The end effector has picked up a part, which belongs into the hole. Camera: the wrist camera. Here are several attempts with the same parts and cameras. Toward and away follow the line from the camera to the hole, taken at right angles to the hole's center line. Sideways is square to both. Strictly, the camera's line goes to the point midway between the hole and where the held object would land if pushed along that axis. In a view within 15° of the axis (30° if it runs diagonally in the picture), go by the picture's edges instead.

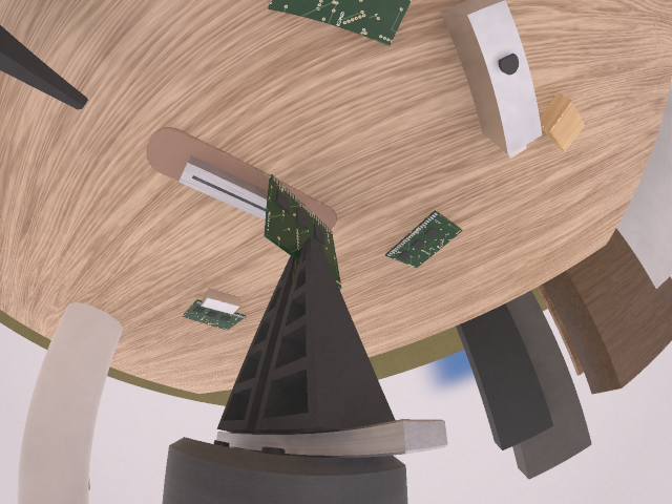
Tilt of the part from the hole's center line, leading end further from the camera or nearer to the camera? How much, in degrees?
Nearer, 0.6°
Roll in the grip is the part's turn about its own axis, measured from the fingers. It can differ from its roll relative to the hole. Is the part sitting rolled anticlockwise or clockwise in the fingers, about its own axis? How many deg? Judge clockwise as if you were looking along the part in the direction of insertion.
Clockwise, 15.6°
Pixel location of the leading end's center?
(303, 205)

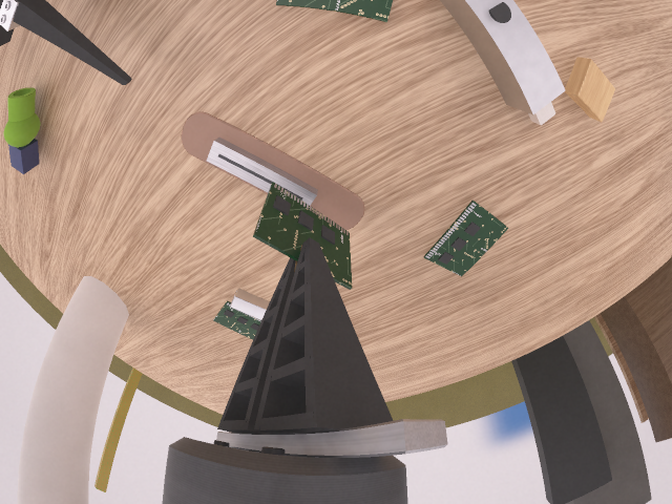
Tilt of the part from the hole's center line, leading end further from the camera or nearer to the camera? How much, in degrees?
Nearer, 5.1°
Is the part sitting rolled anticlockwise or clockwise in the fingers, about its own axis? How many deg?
0.0°
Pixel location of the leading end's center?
(312, 208)

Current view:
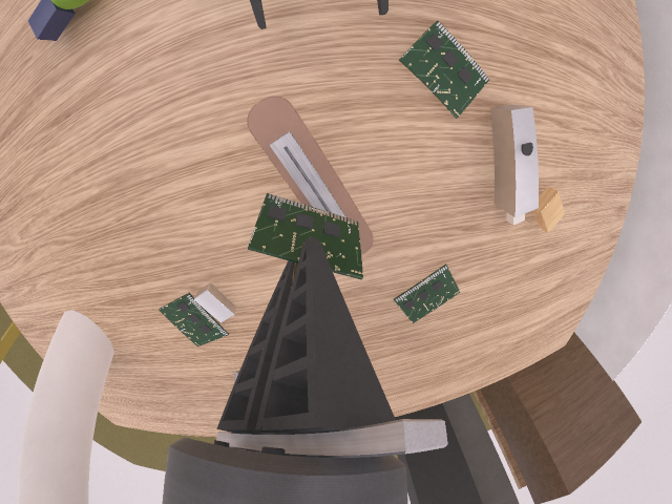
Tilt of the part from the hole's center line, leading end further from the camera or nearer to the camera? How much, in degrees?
Nearer, 13.7°
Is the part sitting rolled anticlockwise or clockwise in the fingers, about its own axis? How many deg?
Anticlockwise, 19.1°
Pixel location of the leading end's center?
(313, 208)
